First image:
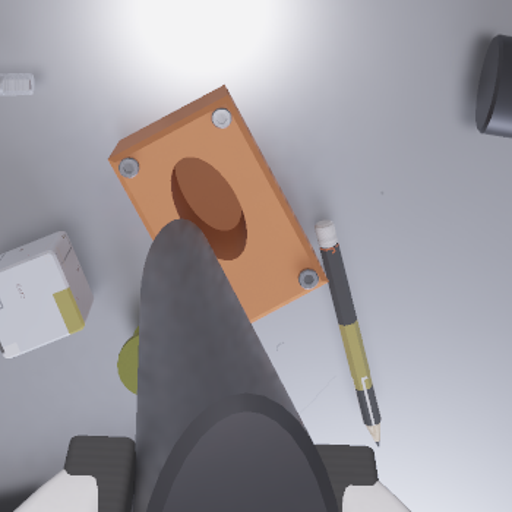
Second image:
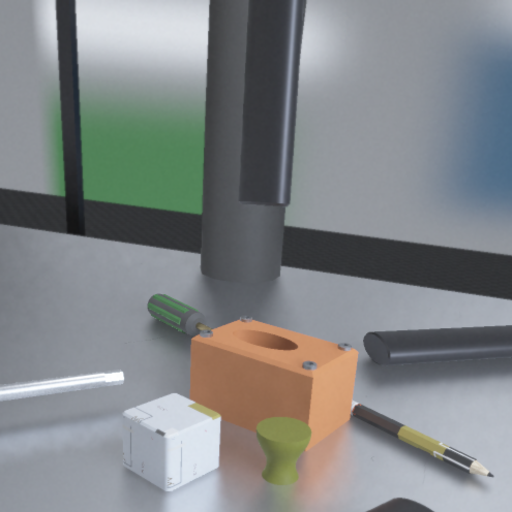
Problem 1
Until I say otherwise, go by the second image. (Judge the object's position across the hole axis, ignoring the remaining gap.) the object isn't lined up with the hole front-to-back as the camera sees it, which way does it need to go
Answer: back, away from the camera

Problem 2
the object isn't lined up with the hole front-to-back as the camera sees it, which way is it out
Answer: forward, toward the camera

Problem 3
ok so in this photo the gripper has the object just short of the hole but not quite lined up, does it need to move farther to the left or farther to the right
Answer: farther to the right

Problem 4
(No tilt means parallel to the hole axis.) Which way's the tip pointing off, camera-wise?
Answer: Toward the camera.
